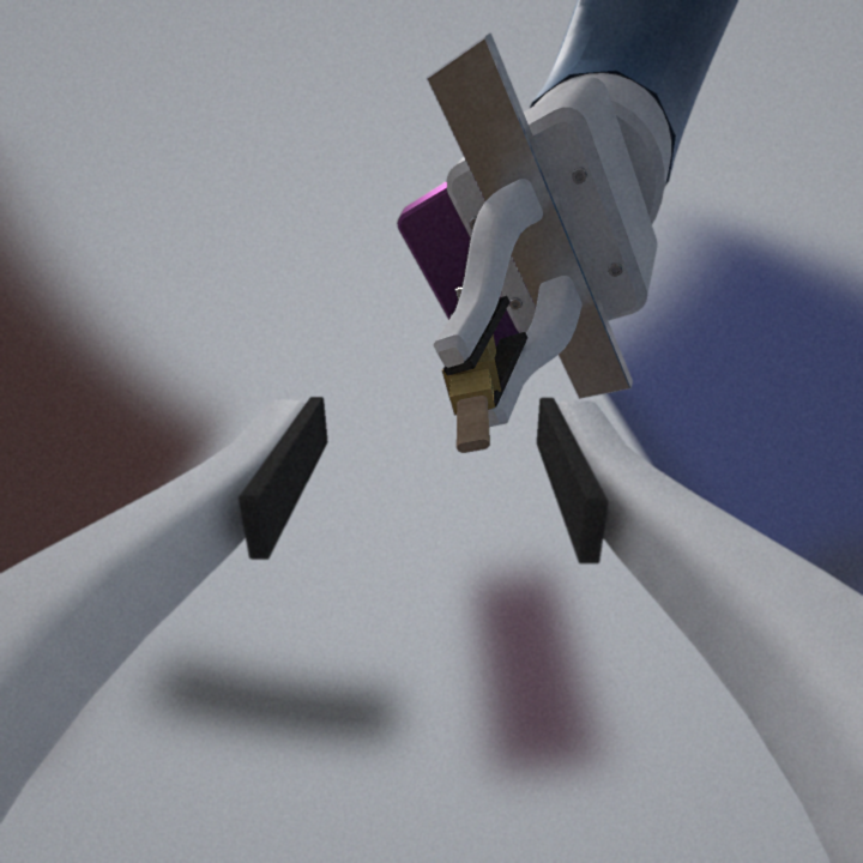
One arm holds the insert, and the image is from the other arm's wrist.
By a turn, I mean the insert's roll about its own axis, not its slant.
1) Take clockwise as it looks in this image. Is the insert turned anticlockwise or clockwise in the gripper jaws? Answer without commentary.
Clockwise

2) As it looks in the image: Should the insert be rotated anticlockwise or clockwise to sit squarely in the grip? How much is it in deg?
15° anticlockwise

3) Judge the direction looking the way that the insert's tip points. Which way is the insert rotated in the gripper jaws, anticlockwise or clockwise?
Anticlockwise
